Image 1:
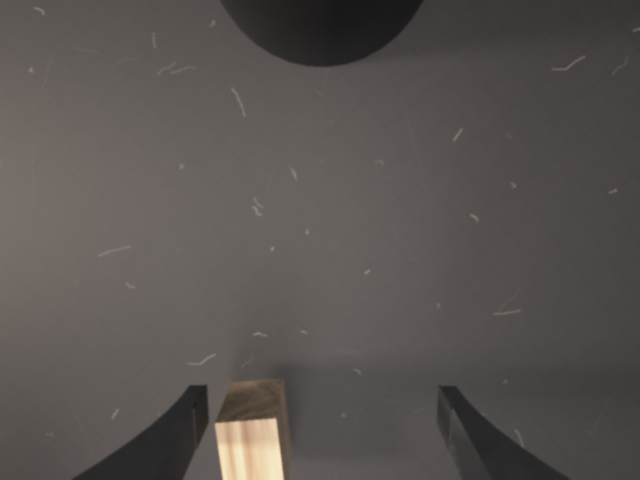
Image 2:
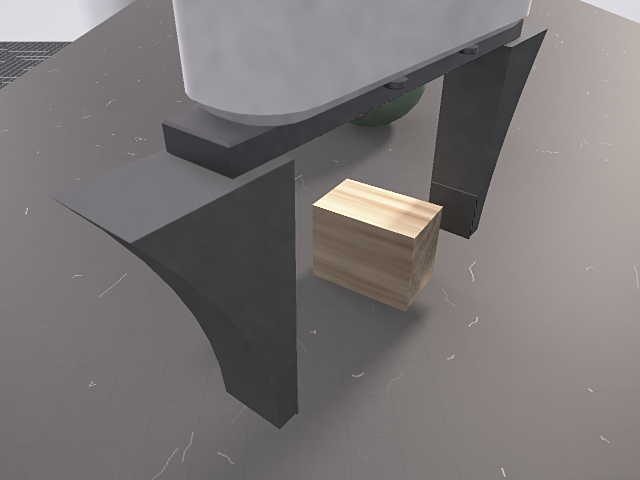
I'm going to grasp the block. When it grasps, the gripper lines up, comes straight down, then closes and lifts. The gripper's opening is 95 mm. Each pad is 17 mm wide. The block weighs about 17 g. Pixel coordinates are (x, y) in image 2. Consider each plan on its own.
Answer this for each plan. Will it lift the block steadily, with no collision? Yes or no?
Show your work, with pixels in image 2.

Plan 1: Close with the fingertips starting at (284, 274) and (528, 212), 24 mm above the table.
Way in: clear.
The fingers overlap it by 7 mm from their tips.
Width at the pads: 29 mm
Once gripped, the pads press on it about 15° from head-on.
Weight: about 17 g
Center of mass: (374, 242), 14 mm horizontally from the middle of where it's gripped
The pads can hold that.
Answer: Yes

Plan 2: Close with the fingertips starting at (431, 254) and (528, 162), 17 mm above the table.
Way in: a finger hits the block at (431, 219).
Answer: No

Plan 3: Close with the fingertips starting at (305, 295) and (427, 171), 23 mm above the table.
Way in: clear.
The fingers overlap it by 7 mm from their tips.
Width at the pads: 23 mm
Once gripped, the pads press on it head-on.
Weight: about 17 g
Center of mass: (374, 242), 0 mm horizontally from the middle of where it's gripped
The pads can hold that.
Answer: Yes

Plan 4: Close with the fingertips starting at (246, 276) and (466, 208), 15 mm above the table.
Way in: clear.
The fingers overlap it by 16 mm from their tips.
Width at the pads: 35 mm
Once gripped, the pads press on it head-on.
Weight: about 17 g
Center of mass: (374, 242), 5 mm horizontally from the middle of where it's gripped
The pads can hold that.
Answer: Yes

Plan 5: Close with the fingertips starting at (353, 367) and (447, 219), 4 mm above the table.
Way in: clear.
The fingers overlap it by 27 mm from their tips.
Width at the pads: 24 mm
Once gripped, the pads press on it head-on.
Weight: about 17 g
Center of mass: (374, 242), 15 mm horizontally from the middle of where it's gripped
The pads can hold that.
Answer: Yes

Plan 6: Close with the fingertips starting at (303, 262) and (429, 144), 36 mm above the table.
Way in: clear.
Between the pads: nothing. They close 5 mm short of it.
Answer: No
